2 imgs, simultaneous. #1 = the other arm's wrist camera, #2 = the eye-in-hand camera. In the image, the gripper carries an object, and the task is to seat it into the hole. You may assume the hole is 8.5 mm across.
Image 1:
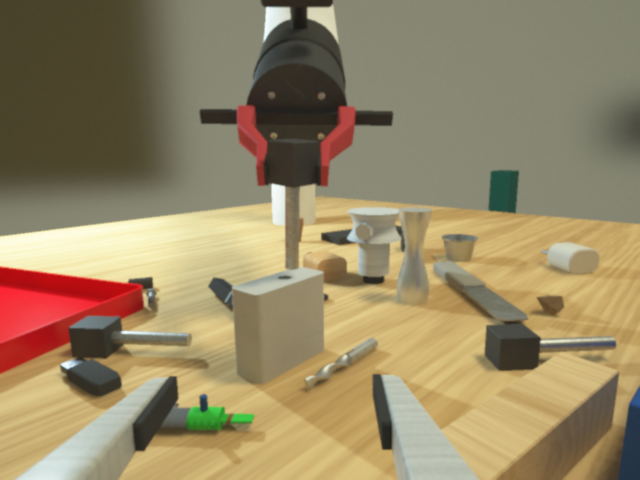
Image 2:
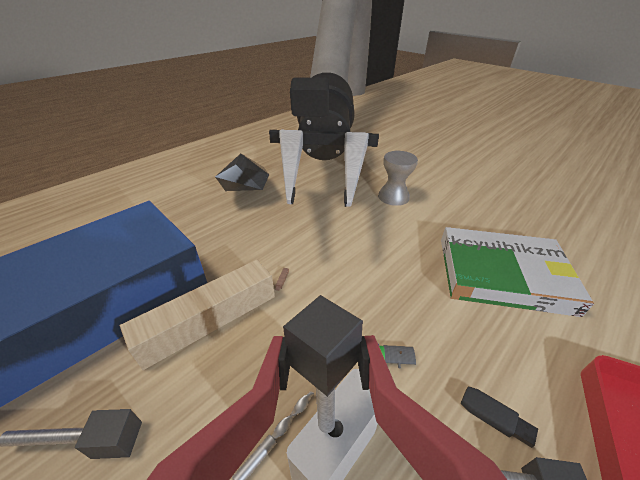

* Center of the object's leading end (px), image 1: (291, 267)
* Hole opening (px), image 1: (284, 277)
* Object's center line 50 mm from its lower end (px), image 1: (292, 183)
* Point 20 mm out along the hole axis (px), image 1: (284, 244)
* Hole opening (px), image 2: (334, 428)
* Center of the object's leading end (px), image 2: (326, 423)
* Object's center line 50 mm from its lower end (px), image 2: (324, 362)
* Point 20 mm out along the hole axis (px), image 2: (336, 411)
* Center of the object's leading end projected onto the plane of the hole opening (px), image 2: (326, 428)
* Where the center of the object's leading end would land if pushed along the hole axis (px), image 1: (292, 277)
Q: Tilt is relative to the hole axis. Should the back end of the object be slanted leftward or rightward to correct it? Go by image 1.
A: It should be slanted leftward.
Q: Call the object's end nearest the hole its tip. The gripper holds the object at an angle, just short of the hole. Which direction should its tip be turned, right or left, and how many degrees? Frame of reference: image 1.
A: Right, 2 degrees
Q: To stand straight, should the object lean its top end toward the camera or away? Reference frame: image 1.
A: away
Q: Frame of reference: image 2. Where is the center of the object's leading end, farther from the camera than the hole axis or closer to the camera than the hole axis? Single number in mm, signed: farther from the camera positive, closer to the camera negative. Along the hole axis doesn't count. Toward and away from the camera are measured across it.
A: -0.8
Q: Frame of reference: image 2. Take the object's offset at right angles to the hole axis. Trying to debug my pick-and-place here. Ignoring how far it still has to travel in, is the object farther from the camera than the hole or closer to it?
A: Closer
